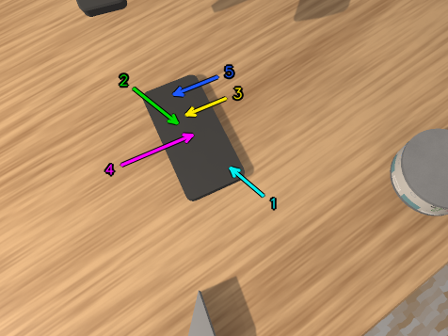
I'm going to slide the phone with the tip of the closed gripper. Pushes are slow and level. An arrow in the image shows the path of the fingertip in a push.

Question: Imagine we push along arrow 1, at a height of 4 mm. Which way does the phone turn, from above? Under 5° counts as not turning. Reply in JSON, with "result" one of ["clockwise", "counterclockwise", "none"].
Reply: {"result": "none"}
